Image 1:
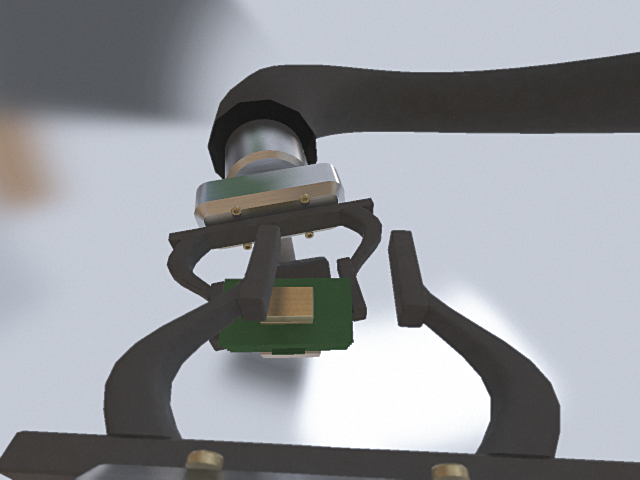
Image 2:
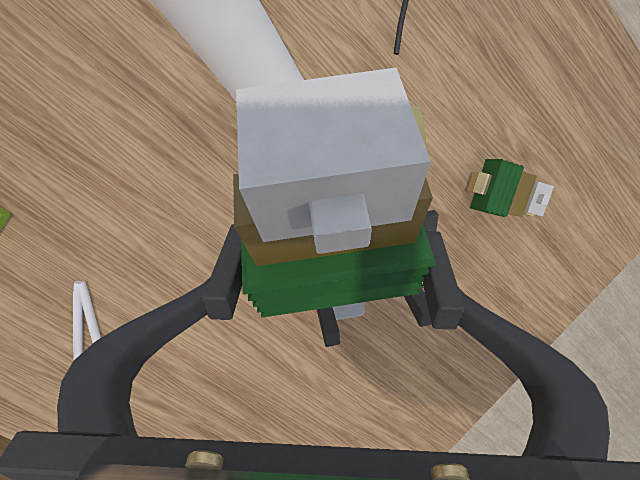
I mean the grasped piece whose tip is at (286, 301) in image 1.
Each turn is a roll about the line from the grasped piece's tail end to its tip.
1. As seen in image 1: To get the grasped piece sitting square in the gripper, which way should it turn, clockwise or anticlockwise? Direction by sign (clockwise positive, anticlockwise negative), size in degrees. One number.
-11
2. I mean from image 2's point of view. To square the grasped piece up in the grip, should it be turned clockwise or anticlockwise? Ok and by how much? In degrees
11° clockwise
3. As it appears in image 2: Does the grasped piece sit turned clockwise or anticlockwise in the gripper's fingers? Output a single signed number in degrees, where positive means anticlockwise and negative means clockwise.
11
